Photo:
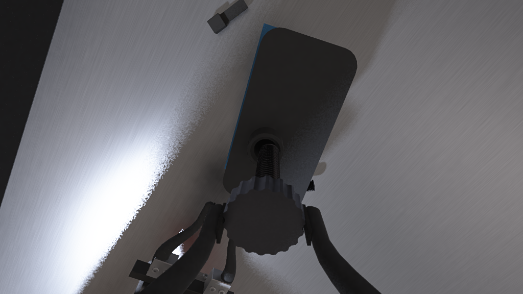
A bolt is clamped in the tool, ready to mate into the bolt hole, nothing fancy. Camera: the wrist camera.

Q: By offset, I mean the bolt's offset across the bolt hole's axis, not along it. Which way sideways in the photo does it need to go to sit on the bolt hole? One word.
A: left
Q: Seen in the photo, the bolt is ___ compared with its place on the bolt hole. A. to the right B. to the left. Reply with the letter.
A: A
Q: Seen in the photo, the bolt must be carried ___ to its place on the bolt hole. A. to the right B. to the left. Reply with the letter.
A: B
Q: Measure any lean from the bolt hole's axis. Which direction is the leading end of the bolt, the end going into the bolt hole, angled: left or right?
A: right
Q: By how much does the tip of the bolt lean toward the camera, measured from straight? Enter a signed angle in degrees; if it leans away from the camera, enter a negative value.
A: 2°
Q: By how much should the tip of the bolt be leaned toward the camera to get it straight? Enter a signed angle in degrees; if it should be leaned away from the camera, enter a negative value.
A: -2°
